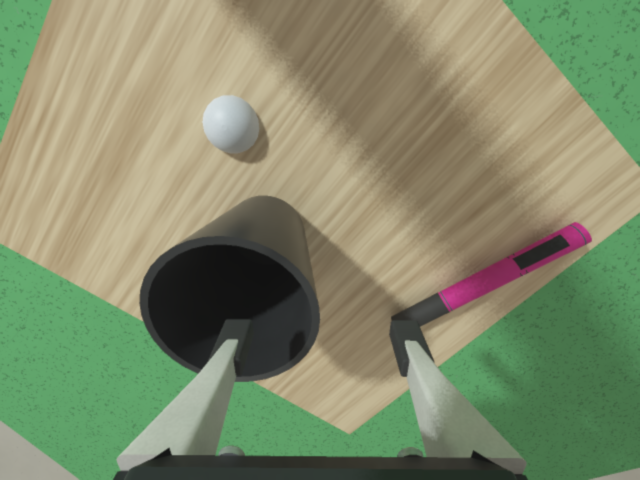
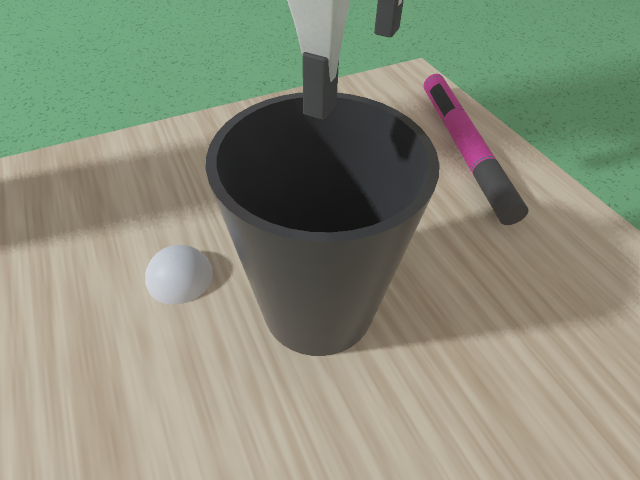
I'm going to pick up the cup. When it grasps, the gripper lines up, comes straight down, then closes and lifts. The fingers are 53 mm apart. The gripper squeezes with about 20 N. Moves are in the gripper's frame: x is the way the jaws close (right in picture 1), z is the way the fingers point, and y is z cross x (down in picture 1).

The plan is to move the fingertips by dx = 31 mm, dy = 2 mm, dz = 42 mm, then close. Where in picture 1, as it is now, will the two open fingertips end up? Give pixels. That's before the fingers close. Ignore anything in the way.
(331, 275) and (434, 275)

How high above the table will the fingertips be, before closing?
62 mm

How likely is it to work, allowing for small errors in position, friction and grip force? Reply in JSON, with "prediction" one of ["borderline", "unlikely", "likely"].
{"prediction": "unlikely"}

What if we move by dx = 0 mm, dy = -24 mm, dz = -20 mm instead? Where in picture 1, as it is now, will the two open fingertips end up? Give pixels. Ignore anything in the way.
(233, 307) and (409, 308)
